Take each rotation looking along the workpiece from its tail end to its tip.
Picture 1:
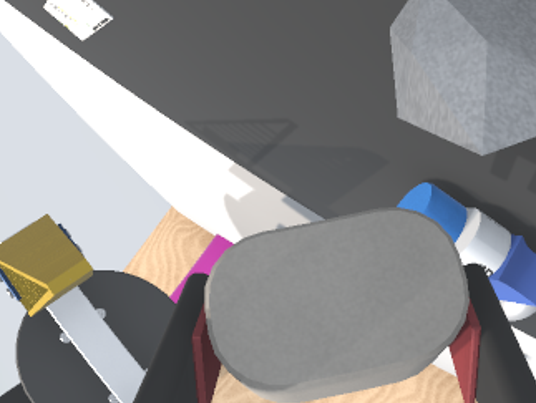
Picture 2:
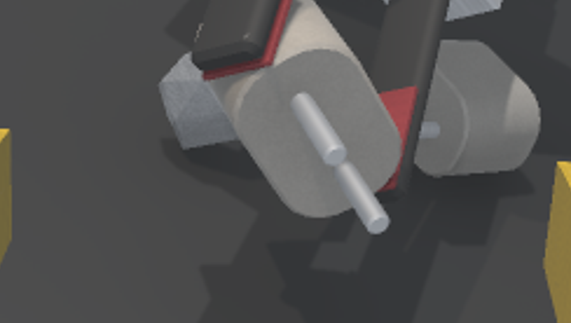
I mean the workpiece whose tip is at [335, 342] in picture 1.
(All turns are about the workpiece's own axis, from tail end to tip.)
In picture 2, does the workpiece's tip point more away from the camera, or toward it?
Toward
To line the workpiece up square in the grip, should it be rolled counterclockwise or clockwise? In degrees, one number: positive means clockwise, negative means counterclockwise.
+11
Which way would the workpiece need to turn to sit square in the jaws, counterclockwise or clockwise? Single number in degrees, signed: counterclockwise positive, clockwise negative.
-11
